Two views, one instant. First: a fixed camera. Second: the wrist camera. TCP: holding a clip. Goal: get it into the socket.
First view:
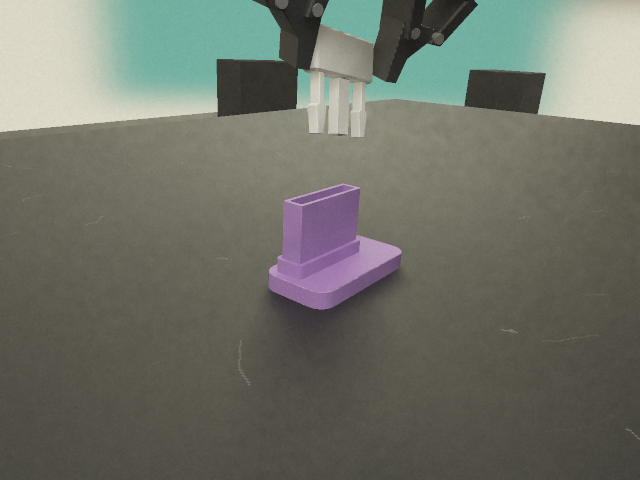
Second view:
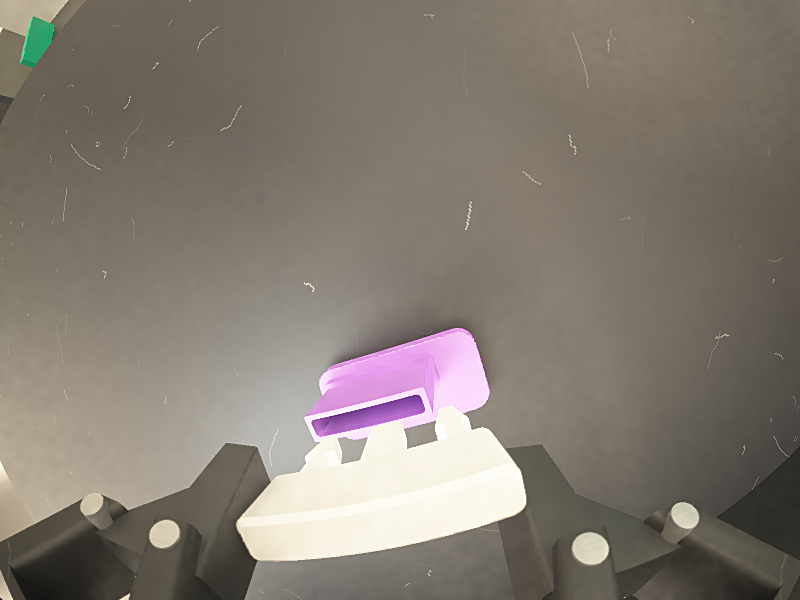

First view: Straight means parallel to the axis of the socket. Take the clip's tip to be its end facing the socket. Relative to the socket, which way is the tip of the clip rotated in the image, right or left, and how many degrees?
Right, 2 degrees

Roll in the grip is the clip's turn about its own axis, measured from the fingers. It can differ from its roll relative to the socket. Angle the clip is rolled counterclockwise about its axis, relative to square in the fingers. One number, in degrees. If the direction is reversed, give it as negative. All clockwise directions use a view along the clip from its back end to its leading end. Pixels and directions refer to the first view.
+15

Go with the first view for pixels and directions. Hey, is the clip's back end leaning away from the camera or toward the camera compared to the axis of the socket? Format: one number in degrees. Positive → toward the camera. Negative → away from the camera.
-12

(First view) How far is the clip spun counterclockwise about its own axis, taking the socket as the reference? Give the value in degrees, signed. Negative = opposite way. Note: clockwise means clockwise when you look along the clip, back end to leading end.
-2

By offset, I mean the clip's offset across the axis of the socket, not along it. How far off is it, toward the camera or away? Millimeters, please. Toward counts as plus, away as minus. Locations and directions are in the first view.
-13 mm

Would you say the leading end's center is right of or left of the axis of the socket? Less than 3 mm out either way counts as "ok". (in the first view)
Right

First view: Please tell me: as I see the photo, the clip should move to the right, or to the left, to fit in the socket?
To the left
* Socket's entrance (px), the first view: (324,193)
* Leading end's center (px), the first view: (338,135)
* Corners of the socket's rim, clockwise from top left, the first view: (288,200), (343,184), (355,187), (301,204)
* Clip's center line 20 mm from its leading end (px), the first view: (339,87)
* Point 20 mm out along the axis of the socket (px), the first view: (327,147)
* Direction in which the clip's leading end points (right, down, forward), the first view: [-0.02, 0.99, 0.15]
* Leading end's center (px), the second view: (389,433)
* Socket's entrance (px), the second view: (365,417)
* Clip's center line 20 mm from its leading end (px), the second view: (383,466)
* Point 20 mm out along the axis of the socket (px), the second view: (350,450)
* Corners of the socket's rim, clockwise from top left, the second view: (309,420), (419,393), (426,412), (317,437)
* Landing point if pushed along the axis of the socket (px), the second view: (400,396)
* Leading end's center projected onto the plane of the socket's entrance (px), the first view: (334,186)
